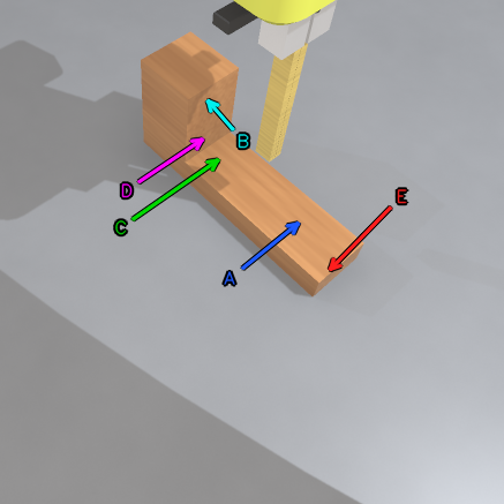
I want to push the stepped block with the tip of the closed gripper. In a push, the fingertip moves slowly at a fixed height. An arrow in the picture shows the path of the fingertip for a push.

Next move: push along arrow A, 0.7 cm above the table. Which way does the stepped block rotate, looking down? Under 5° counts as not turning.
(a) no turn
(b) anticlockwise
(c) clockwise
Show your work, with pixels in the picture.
The push goes from (243, 267) to (297, 223).
In the picture, it goes mostly right.
The center of mass is at (218, 146). Projected to the push's height, it's at (216, 165).
The push's line passes below the center of mass.
Pushing right, below the center of mass, turns it counterclockwise.
Answer: b
